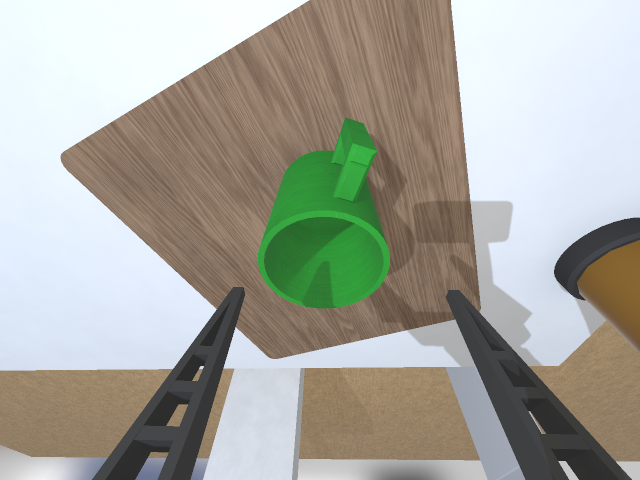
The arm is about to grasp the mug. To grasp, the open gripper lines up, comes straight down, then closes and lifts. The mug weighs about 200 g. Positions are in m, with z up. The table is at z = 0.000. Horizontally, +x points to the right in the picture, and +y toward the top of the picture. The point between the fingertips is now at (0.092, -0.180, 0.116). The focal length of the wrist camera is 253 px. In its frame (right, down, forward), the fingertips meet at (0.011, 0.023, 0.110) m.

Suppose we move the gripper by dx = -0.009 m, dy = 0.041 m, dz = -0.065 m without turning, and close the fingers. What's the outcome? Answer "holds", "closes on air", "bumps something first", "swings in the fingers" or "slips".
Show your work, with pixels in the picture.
Open fingertips: (244, 148) and (406, 150)
Their height above the table: 0.051 m
Way in: clear.
The fingers overlap it by 0.024 m from their tips.
Width at the pads: 0.012 m
Once gripped, the pads press on it head-on.
Weight: about 200 g
Center of mass: (326, 211), 0.049 m horizontally from the middle of where it's gripped
The pads can hold that.
Answer: holds

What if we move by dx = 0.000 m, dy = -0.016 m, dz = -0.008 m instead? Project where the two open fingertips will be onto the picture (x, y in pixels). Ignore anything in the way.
(254, 299) and (431, 302)

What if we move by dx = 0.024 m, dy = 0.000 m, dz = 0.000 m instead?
(298, 291) and (502, 294)
